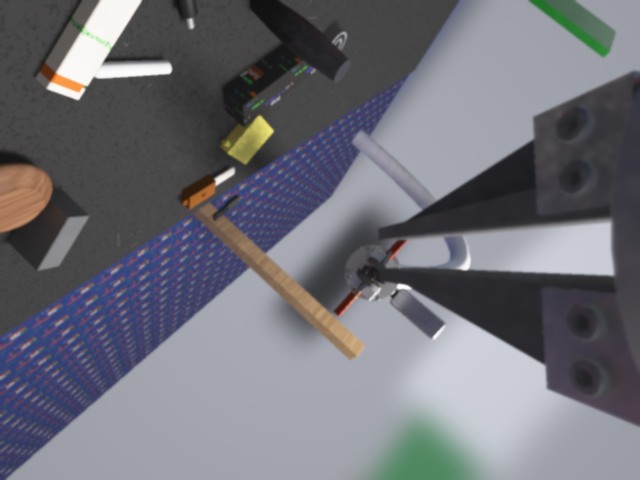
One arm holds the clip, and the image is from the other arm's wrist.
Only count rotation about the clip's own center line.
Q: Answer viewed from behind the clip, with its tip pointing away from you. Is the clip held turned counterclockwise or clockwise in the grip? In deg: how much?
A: 15 degrees clockwise
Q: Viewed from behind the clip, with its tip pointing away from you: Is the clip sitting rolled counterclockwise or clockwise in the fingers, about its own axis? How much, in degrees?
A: 15 degrees clockwise
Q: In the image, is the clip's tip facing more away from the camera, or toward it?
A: Toward
